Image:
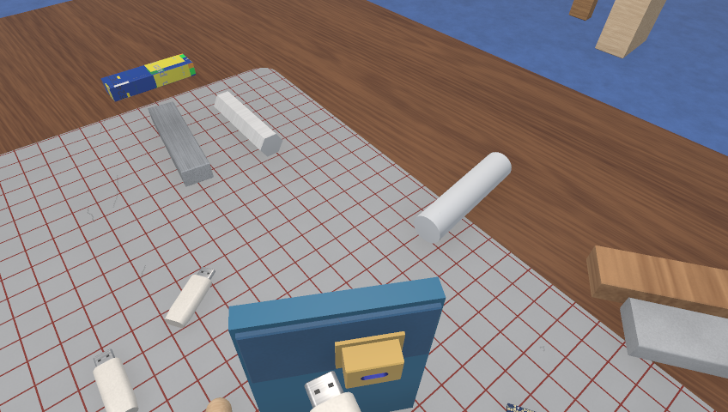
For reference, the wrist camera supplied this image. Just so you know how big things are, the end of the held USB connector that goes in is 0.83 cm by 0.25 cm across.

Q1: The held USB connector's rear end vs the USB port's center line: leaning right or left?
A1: Right
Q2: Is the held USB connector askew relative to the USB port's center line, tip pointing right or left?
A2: Left
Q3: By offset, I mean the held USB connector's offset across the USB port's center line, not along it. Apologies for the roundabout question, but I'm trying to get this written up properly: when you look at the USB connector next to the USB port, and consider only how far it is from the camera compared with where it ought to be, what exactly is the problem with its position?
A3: It's too close to the camera
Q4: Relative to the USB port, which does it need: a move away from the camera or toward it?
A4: away
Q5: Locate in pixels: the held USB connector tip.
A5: (319,378)
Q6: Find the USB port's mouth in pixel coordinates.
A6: (374,376)
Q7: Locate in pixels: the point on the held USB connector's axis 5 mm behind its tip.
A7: (327,396)
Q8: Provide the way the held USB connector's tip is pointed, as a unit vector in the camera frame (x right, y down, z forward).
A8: [-0.44, -0.67, 0.60]
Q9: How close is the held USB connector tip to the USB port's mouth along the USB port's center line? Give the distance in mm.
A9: 8 mm
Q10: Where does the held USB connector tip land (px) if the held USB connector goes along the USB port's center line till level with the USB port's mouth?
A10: (316,350)
